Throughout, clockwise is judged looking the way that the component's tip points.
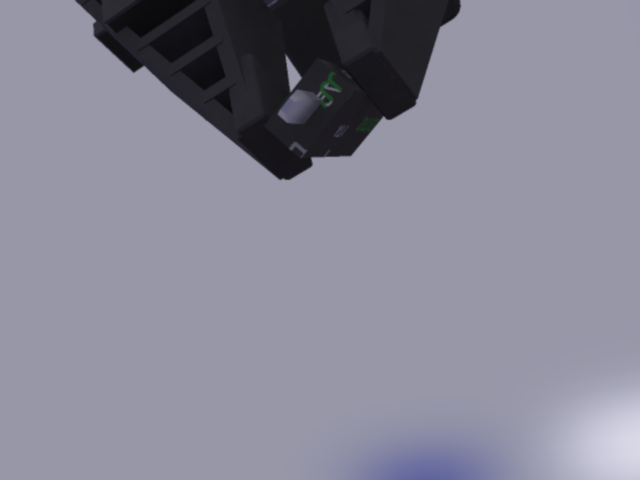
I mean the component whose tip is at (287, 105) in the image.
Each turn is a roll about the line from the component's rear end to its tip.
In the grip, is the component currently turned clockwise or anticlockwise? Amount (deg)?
Clockwise, 20°
